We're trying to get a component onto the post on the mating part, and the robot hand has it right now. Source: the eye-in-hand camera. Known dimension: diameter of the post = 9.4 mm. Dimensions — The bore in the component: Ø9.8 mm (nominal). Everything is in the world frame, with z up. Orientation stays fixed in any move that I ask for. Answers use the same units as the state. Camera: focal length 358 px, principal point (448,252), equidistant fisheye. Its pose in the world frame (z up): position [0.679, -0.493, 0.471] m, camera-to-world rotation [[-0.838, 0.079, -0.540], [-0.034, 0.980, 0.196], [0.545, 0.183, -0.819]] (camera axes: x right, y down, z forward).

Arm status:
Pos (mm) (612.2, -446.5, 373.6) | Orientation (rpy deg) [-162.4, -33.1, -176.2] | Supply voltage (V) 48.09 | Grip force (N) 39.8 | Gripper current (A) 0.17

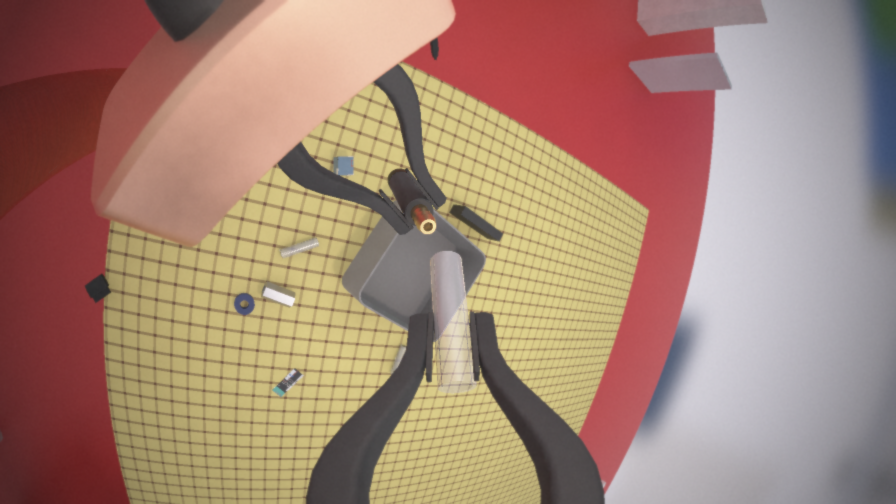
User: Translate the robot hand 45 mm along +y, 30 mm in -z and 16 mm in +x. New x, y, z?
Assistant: (628.2, -401.5, 343.6)
